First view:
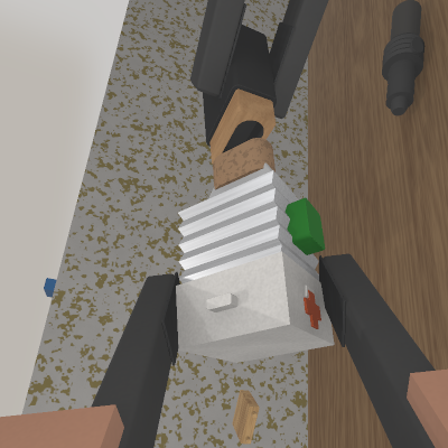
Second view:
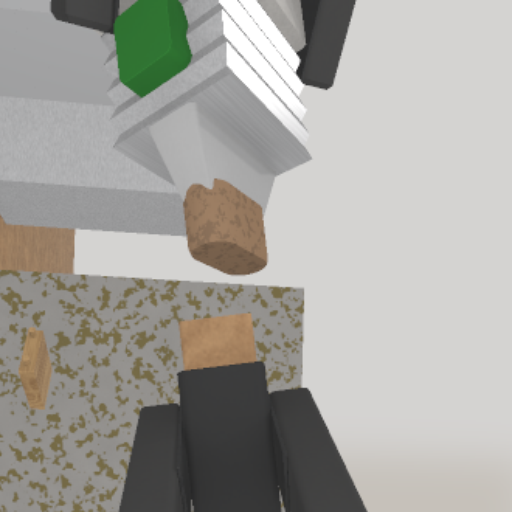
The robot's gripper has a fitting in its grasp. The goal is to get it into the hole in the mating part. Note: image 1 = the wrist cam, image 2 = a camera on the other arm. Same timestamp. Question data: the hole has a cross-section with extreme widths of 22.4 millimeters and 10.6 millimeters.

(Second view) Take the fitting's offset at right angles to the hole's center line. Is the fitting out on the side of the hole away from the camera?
No
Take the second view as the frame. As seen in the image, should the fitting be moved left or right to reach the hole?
Left
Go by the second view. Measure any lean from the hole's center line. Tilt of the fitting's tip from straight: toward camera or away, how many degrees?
Toward, 3°
